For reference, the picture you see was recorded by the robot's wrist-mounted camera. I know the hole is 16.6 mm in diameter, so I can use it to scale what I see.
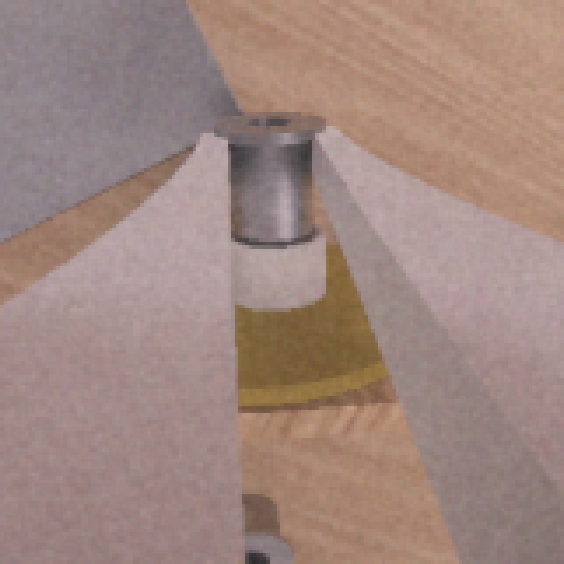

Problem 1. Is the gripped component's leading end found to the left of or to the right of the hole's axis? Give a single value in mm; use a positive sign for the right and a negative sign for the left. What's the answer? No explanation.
0.0

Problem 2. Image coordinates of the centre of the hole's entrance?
(273, 232)

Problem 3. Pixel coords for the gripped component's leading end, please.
(273, 227)

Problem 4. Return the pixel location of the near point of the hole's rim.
(274, 247)

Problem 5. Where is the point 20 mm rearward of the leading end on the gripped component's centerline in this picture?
(269, 122)

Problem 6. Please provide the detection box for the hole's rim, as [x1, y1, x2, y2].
[229, 218, 317, 247]

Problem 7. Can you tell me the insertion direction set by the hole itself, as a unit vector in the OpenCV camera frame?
[0.03, 0.99, 0.14]

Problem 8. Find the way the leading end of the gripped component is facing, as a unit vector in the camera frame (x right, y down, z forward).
[0.03, 0.99, 0.14]

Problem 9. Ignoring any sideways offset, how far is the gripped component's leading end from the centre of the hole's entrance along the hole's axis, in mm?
1.1 mm

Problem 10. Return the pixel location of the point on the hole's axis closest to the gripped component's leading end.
(273, 226)

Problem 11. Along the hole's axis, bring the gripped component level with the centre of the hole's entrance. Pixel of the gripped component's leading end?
(273, 233)

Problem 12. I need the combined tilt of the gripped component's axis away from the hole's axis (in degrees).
0°
